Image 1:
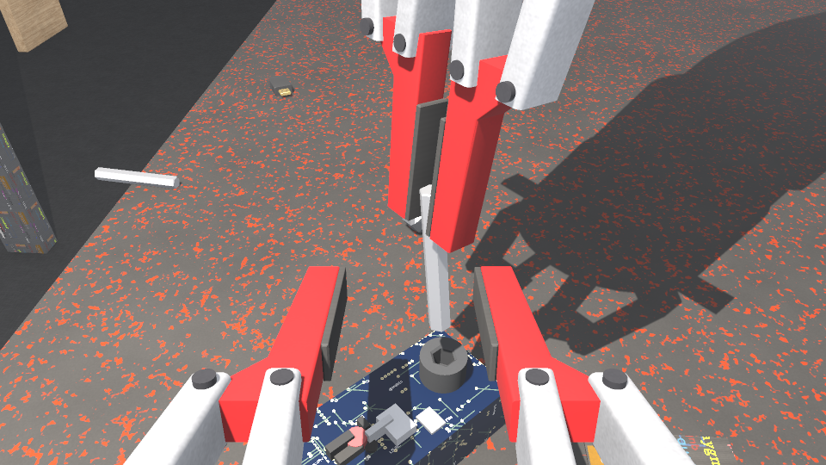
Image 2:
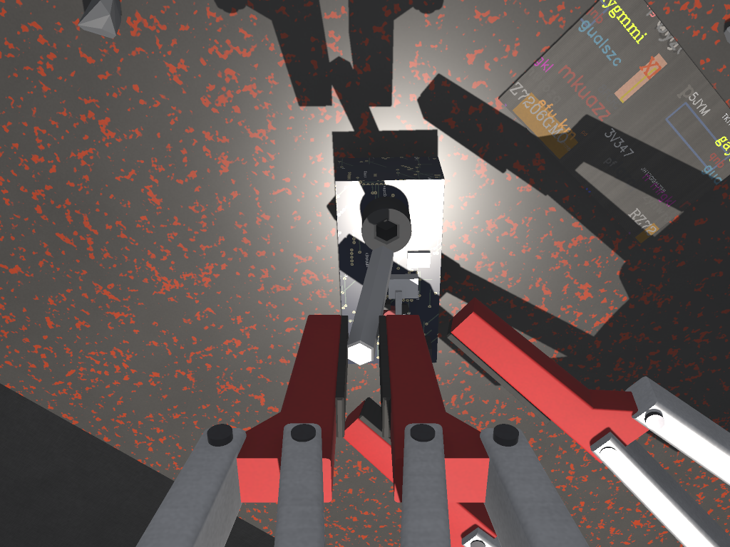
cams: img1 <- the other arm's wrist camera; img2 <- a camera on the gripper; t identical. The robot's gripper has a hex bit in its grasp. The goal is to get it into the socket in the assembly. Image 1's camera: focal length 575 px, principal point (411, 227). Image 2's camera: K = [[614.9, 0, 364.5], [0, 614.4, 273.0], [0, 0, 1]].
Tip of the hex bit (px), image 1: (439, 325)
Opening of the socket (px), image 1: (443, 355)
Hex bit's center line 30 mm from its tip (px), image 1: (435, 252)
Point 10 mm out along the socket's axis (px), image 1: (444, 336)
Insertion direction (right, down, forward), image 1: [0.00, 0.79, 0.62]
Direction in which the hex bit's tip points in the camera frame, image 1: [0.07, 0.84, 0.53]
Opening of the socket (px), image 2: (386, 231)
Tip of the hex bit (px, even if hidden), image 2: (382, 255)
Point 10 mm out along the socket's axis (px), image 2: (387, 245)
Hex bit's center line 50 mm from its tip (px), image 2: (361, 348)
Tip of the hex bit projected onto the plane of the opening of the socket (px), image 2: (382, 234)
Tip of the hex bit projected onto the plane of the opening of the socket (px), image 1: (438, 354)

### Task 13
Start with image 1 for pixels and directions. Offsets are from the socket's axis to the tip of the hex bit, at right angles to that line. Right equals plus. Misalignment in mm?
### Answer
-1.9 mm

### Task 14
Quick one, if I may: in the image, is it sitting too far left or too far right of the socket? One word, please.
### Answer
left

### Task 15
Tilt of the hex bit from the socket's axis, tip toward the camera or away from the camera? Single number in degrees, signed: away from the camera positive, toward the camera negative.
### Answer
-6

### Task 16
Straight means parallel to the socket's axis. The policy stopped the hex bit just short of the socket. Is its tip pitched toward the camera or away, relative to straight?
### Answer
Its tip is pitched toward the camera.

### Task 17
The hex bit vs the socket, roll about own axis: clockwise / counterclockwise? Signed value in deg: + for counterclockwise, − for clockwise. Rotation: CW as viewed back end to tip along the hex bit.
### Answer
-1

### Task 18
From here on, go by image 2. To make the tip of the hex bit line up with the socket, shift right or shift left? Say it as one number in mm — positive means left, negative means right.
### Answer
-1.6
